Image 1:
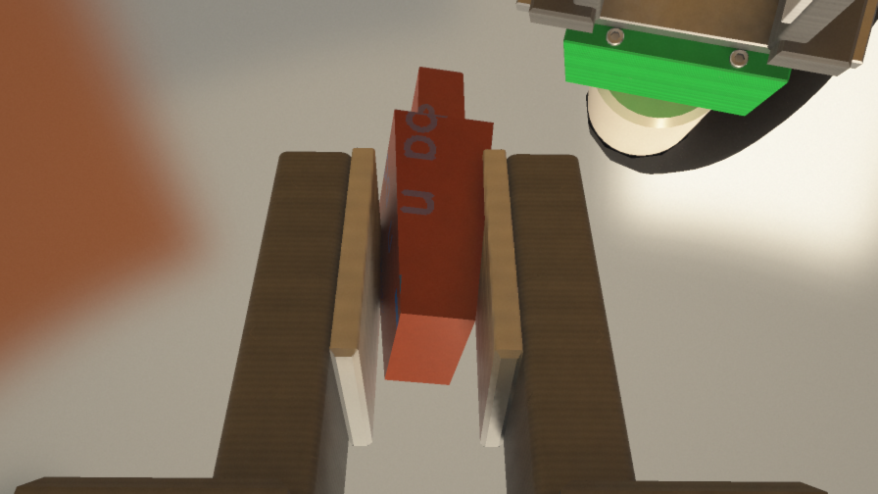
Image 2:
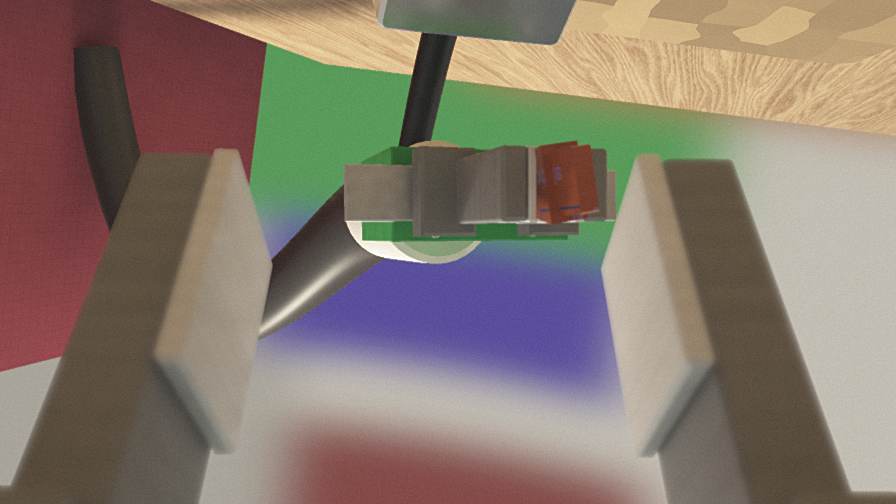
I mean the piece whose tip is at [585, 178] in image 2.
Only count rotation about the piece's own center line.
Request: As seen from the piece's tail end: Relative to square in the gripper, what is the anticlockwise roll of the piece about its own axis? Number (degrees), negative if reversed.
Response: -9

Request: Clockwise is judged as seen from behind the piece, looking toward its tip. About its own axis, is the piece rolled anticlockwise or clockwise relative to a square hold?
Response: Clockwise
